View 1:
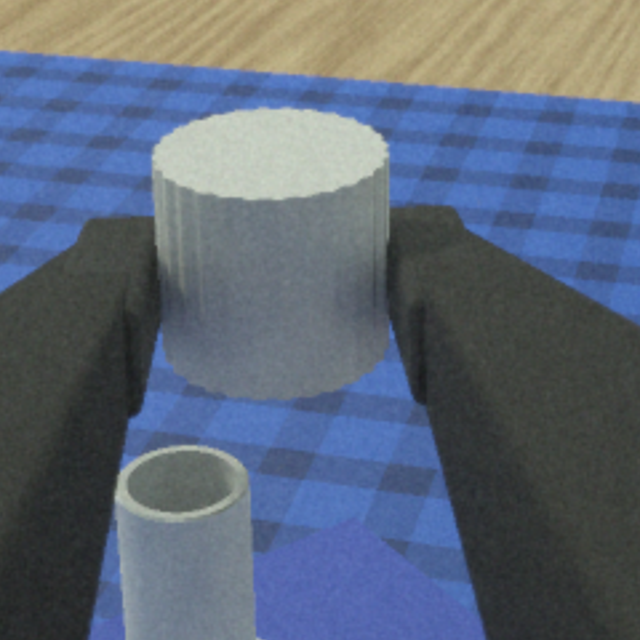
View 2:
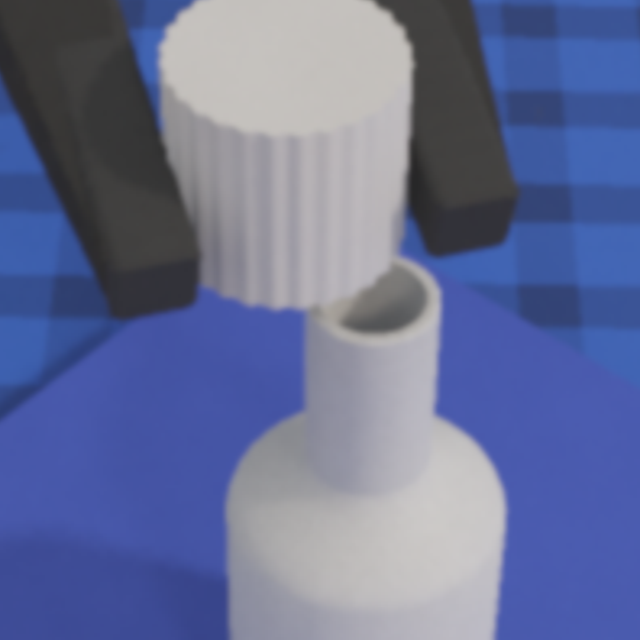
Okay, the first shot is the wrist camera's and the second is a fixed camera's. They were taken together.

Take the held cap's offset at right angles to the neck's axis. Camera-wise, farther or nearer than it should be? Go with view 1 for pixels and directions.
Farther
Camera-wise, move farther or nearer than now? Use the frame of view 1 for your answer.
Nearer
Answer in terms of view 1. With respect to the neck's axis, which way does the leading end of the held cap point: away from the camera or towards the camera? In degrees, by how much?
0°
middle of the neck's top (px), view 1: [181, 480]
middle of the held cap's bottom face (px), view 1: [276, 341]
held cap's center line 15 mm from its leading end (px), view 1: [271, 178]
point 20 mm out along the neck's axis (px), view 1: [169, 270]
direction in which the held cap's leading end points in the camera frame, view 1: [0.01, 0.92, 0.39]
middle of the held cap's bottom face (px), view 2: [286, 227]
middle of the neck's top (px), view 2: [373, 296]
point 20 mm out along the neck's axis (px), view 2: [379, 113]
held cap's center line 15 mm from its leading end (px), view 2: [285, 80]
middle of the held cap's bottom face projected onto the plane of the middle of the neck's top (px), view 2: [286, 333]
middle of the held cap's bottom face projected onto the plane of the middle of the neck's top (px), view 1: [280, 462]
